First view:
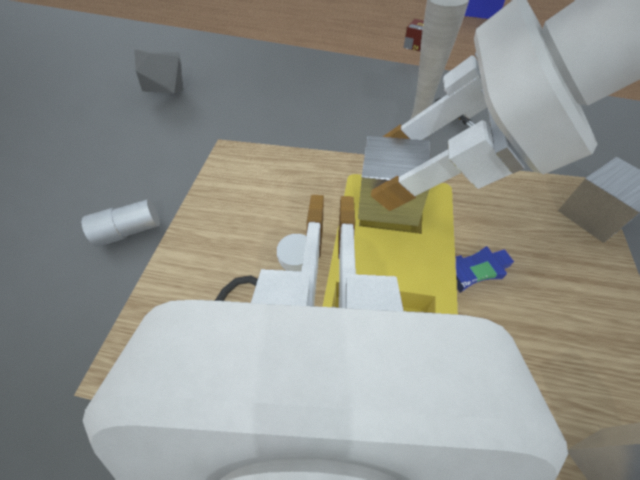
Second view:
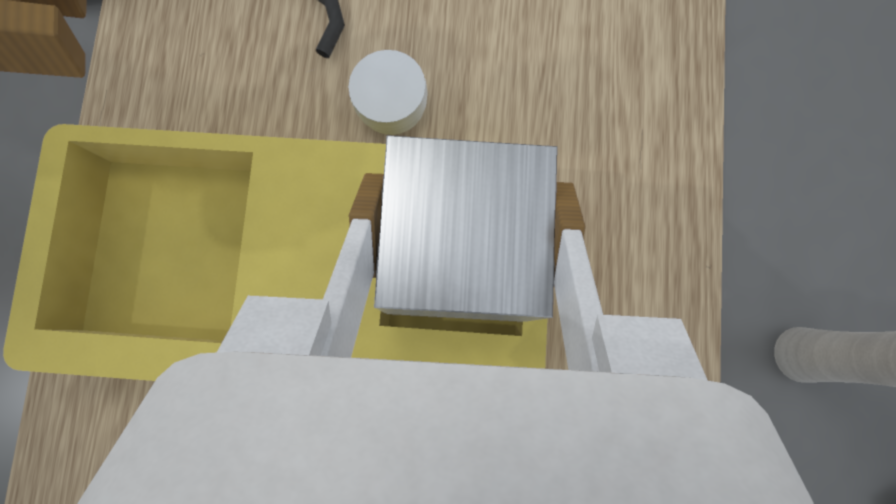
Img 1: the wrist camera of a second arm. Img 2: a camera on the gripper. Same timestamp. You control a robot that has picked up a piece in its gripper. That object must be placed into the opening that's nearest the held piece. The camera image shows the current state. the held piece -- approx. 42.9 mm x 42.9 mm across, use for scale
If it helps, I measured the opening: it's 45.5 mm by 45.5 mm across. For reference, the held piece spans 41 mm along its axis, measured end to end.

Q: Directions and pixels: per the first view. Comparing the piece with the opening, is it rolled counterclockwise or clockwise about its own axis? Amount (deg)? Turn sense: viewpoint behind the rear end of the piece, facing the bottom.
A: Counterclockwise, 1 degree
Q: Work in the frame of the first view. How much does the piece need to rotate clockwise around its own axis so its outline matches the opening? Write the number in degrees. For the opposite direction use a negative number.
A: 1
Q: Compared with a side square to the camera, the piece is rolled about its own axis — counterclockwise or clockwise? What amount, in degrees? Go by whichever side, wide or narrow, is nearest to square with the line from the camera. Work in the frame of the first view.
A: Counterclockwise, 5 degrees
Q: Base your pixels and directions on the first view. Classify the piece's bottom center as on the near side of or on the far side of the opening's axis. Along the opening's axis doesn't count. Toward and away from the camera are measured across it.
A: Far side
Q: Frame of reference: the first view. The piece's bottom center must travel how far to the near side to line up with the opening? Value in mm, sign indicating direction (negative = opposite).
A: 1.0
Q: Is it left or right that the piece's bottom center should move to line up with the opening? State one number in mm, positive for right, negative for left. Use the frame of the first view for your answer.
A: 2.9
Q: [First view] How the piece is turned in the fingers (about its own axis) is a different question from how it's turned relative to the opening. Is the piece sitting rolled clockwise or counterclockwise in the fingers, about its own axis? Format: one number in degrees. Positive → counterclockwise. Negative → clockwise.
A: 0
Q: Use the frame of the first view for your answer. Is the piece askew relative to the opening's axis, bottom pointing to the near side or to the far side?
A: Near side
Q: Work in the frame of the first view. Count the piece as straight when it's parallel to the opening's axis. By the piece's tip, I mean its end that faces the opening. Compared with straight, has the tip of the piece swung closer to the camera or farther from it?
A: closer
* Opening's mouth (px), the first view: [391, 206]
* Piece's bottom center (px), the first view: [388, 201]
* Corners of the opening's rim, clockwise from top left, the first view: [365, 181], [422, 187], [422, 234], [358, 226]
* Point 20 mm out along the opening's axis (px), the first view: [395, 188]
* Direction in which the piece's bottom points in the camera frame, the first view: [0.03, 0.61, 0.79]
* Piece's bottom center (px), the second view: [459, 249]
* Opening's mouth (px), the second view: [455, 260]
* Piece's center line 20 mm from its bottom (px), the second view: [463, 239]
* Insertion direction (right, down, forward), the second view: [0.02, 0.15, 0.99]
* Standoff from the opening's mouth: 3.8 mm
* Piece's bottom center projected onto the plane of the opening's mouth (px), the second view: [459, 251]
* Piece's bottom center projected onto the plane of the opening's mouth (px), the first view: [388, 204]
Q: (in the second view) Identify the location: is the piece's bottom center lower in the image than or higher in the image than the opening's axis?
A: Higher
